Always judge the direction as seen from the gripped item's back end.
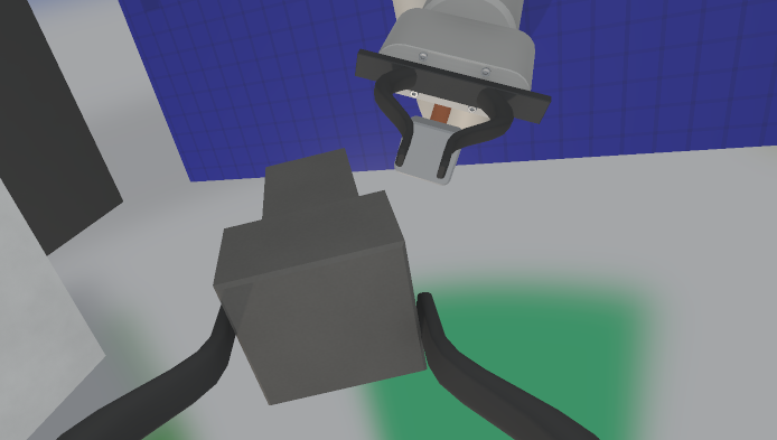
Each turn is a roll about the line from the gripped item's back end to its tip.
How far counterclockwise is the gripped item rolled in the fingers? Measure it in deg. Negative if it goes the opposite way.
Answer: +12.8
